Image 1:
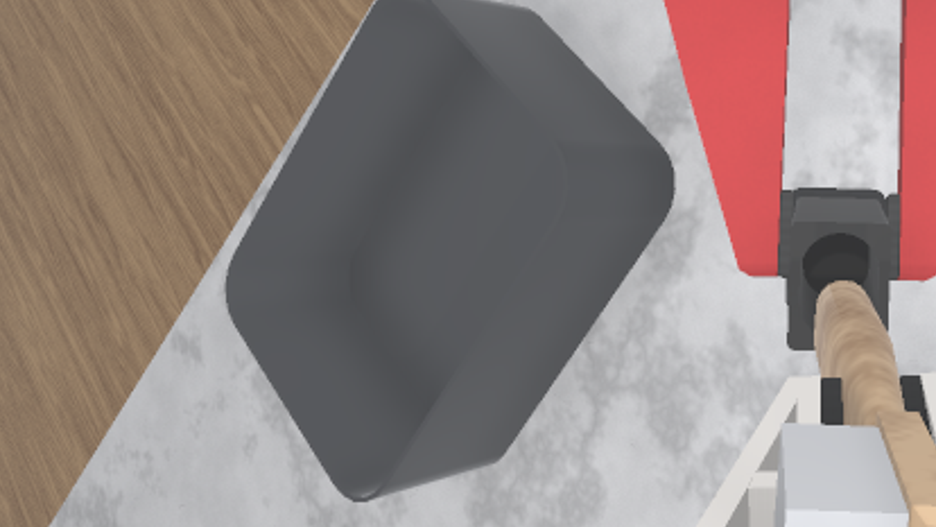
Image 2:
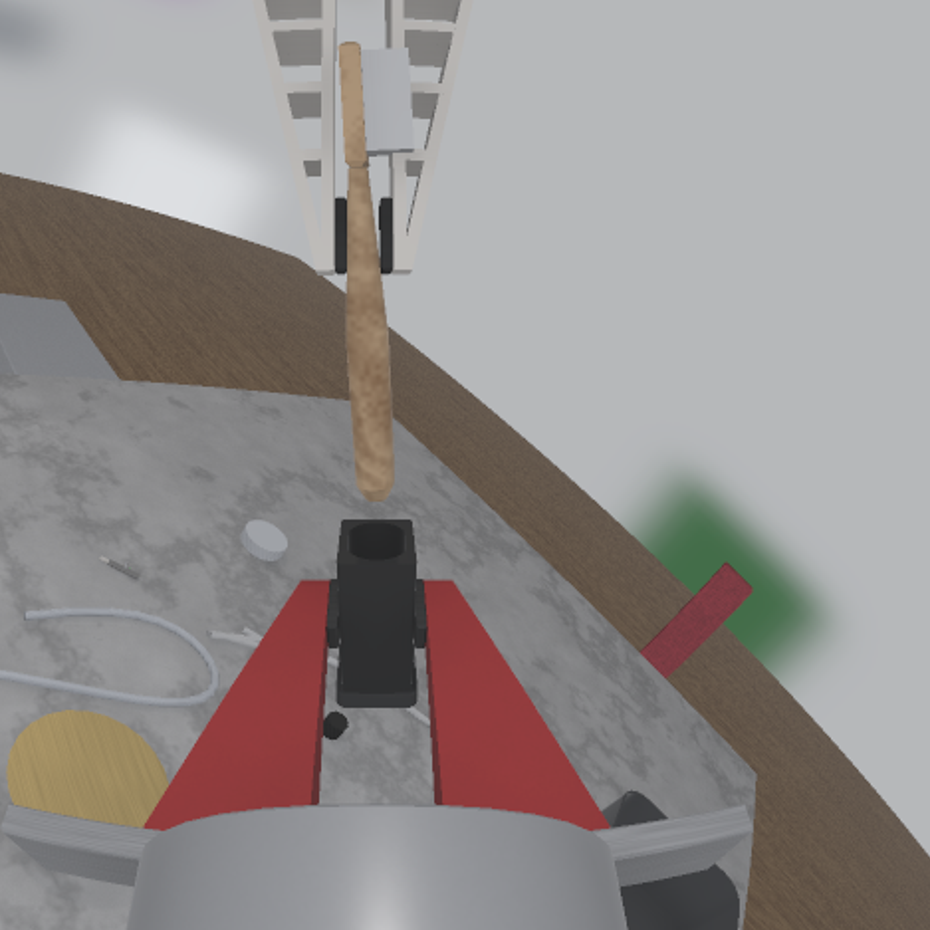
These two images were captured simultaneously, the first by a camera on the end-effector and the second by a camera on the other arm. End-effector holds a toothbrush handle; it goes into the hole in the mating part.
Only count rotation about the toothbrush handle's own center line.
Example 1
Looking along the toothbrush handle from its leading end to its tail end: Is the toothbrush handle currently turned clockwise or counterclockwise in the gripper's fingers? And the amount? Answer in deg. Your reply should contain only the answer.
Counterclockwise, 5°

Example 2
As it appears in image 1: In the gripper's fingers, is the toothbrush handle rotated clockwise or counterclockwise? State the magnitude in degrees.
Clockwise, 5°

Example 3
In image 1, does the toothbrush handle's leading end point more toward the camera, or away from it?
Away
